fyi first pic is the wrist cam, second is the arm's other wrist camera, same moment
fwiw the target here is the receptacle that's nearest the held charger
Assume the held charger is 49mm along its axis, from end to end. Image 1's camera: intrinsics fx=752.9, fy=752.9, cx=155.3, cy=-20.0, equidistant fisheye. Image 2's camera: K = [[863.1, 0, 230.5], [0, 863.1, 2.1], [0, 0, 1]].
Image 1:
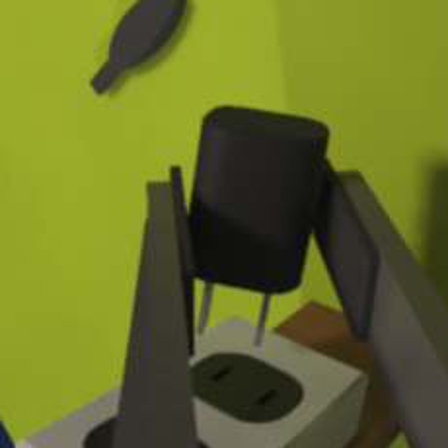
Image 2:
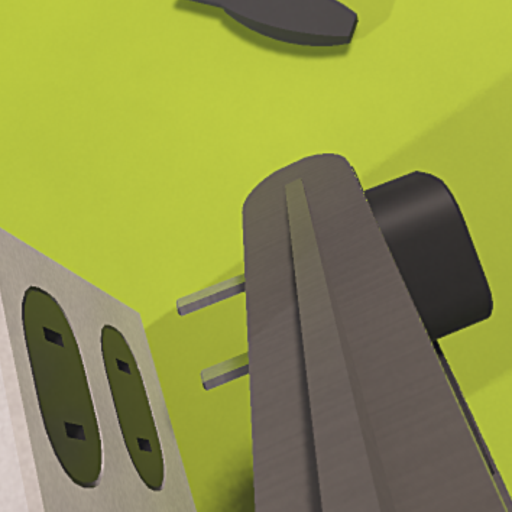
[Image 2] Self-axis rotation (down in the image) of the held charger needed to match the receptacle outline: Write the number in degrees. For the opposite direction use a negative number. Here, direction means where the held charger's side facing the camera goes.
-28

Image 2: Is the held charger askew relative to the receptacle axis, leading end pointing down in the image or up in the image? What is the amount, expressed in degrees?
2 degrees up

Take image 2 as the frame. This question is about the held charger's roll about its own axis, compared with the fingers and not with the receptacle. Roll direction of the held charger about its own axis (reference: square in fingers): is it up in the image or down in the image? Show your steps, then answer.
Across its leading end, its midline runs from [175, 304] to [203, 385]
Square in the fingers, that would run from [176, 308] to [202, 380]
So it's rolled about 16° up in the image
Final answer: Up

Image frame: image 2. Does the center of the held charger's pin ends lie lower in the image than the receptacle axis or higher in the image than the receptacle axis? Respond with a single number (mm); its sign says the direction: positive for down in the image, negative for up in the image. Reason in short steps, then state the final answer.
Leading end at [189, 344], receptacle at [133, 404]
Gap along the axis ≈ 11.9 mm
Pushed straight in, it lands at [125, 372]
Its miss has a component of 33.1 px up in the image
Scale that way ≈ 6.37 px/mm
Offset = 33.1 / 6.37 = 5.2 mm
Final answer: -5.2

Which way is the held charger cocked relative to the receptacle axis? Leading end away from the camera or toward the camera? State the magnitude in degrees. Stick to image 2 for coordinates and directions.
8 degrees toward
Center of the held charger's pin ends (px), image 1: [229, 334]
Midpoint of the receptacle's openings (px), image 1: [244, 385]
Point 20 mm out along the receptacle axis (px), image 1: [252, 314]
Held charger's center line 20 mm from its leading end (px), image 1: [245, 254]
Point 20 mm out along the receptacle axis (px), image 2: [244, 356]
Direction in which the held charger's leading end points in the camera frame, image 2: [-0.94, 0.32, -0.13]
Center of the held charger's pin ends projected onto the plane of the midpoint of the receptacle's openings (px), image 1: [225, 375]
